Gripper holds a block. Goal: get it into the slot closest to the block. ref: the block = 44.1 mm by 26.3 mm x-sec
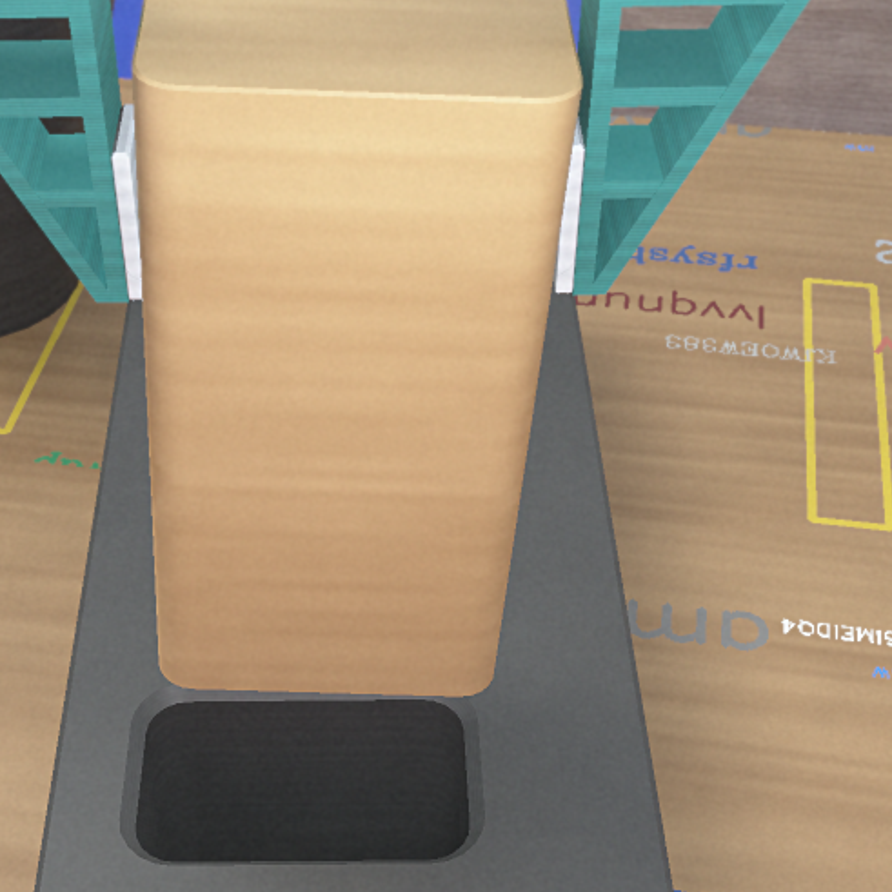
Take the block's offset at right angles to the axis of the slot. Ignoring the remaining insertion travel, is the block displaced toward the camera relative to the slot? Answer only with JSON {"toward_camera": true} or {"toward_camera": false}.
{"toward_camera": false}
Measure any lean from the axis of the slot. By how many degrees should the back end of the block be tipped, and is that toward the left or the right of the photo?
3.4°, toward the left.
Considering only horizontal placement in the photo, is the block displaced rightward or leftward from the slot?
It's displaced rightward.
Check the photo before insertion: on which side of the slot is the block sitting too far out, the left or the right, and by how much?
The right, 4.3 mm
